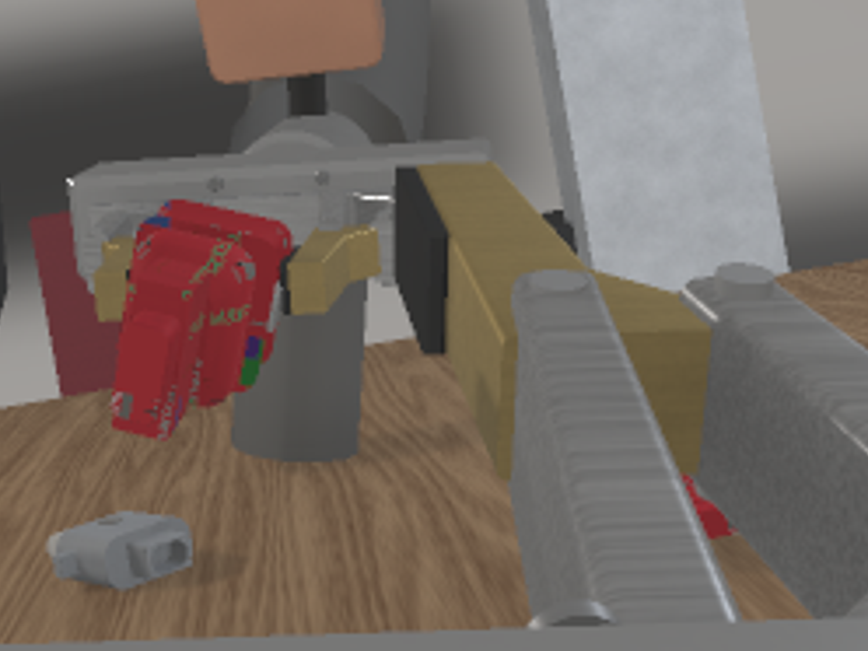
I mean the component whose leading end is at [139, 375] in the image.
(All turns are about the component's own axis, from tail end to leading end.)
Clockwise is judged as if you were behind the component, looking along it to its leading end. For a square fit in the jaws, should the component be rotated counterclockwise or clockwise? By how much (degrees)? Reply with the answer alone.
clockwise, 16°
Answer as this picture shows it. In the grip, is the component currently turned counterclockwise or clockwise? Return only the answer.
clockwise
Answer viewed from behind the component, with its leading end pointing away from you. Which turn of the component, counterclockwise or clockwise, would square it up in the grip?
clockwise
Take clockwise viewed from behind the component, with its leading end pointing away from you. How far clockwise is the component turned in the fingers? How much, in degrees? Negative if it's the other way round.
-16
